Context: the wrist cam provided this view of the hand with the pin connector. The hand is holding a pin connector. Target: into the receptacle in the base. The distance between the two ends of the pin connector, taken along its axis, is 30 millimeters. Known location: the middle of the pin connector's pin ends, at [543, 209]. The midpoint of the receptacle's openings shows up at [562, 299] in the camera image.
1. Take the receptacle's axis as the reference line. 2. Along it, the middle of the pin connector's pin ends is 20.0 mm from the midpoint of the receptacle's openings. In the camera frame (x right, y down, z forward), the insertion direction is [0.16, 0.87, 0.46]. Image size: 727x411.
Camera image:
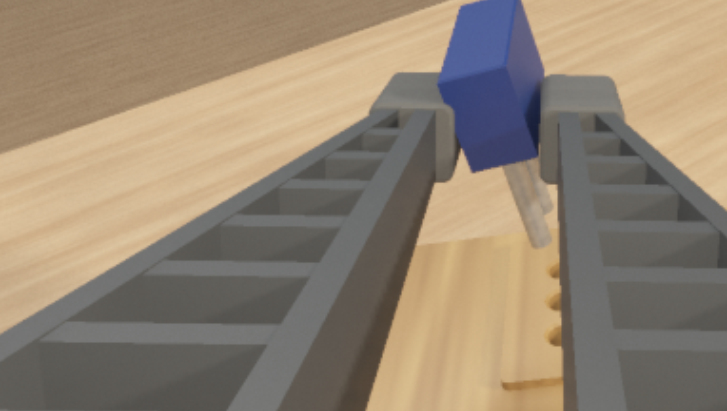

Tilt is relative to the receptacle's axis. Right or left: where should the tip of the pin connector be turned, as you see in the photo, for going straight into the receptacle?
left
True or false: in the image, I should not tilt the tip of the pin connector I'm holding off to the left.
False
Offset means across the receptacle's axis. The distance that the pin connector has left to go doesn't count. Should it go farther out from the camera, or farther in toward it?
Farther out from the camera, 4 mm.
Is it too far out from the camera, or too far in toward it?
Too far in toward the camera, 4 mm.
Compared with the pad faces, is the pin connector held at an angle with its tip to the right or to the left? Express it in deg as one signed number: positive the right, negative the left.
18
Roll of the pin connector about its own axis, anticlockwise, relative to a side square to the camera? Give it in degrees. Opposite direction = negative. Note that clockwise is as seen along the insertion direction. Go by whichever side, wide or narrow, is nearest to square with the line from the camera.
-13
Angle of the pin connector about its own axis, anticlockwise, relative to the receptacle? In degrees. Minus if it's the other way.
-1
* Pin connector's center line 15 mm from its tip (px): [512, 123]
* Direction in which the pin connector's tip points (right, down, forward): [0.28, 0.85, 0.44]
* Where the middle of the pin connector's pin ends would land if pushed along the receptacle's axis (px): [564, 314]
